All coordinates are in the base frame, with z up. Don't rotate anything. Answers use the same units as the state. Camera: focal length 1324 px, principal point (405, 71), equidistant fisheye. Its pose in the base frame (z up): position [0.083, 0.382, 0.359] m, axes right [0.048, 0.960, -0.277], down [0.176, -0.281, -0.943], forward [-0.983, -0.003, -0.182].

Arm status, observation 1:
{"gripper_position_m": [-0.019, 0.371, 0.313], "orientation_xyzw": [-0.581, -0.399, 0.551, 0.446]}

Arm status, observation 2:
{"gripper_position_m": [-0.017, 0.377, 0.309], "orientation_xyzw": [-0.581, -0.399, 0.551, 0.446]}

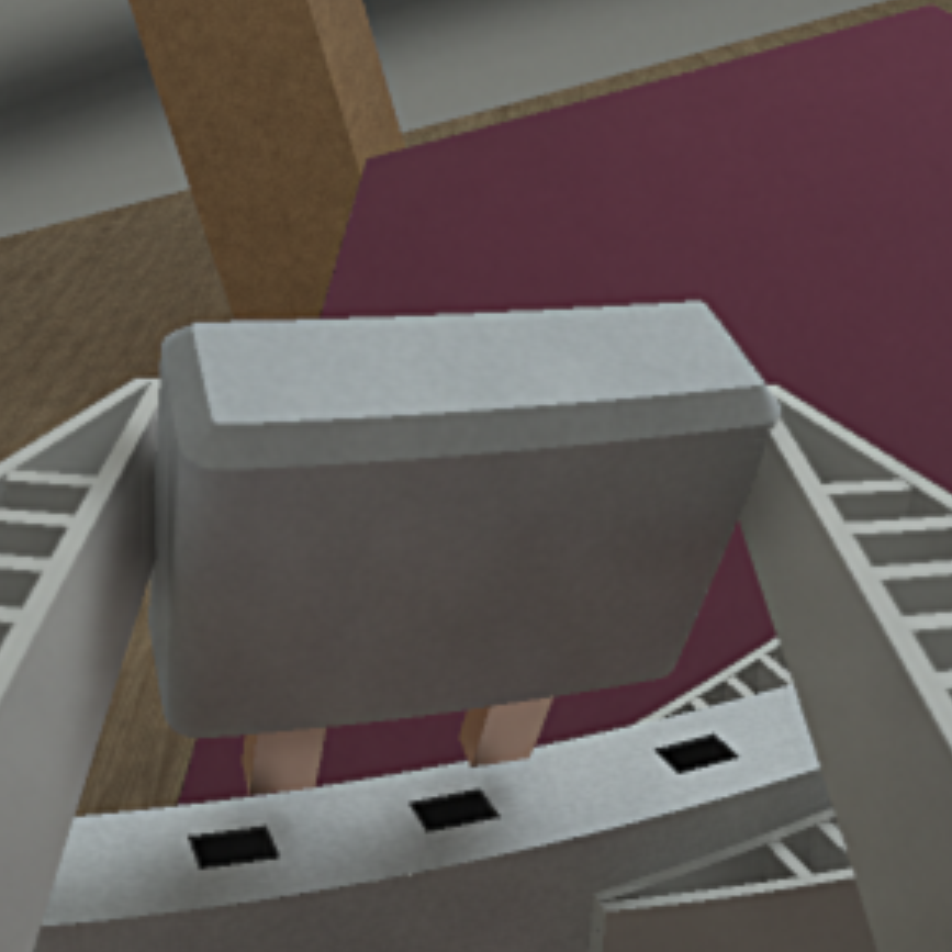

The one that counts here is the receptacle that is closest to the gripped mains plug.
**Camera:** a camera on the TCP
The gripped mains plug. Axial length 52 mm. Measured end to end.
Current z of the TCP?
0.309 m

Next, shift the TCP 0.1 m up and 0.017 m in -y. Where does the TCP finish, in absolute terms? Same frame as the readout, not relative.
[-0.017, 0.360, 0.409]

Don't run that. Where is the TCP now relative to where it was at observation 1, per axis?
[0.002, 0.006, -0.004]

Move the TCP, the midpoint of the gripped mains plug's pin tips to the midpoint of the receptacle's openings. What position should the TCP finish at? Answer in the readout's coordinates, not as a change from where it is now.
[-0.011, 0.372, 0.307]
